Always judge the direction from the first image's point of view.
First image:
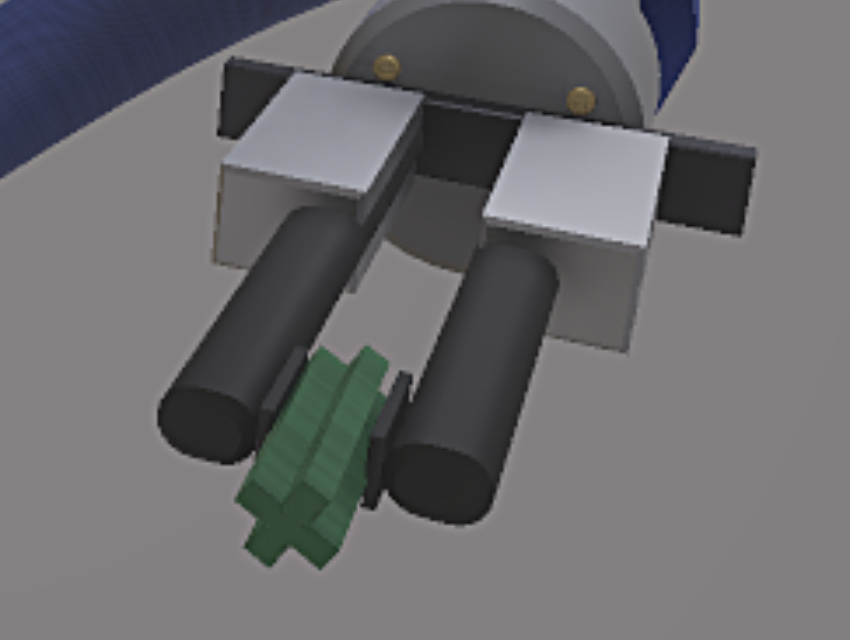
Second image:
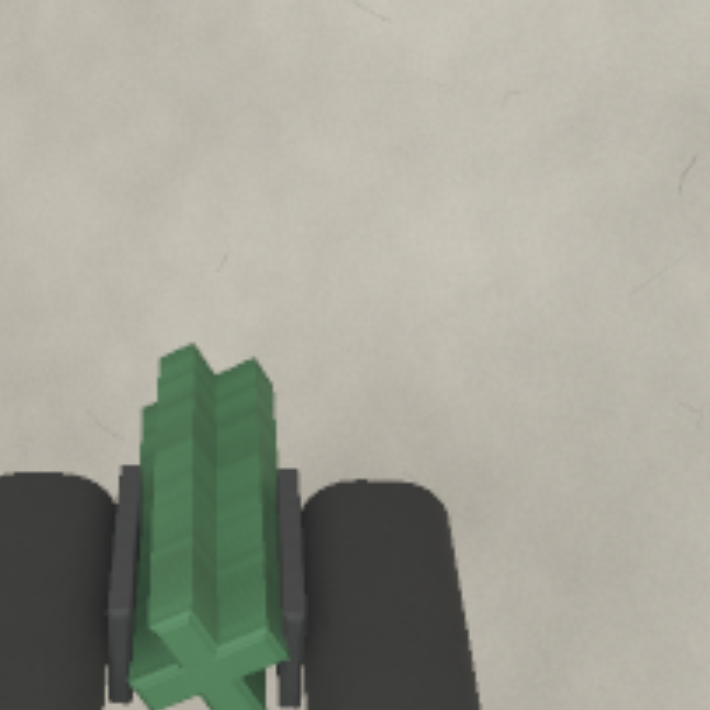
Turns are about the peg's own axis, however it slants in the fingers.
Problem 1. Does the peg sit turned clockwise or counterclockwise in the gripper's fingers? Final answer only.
clockwise
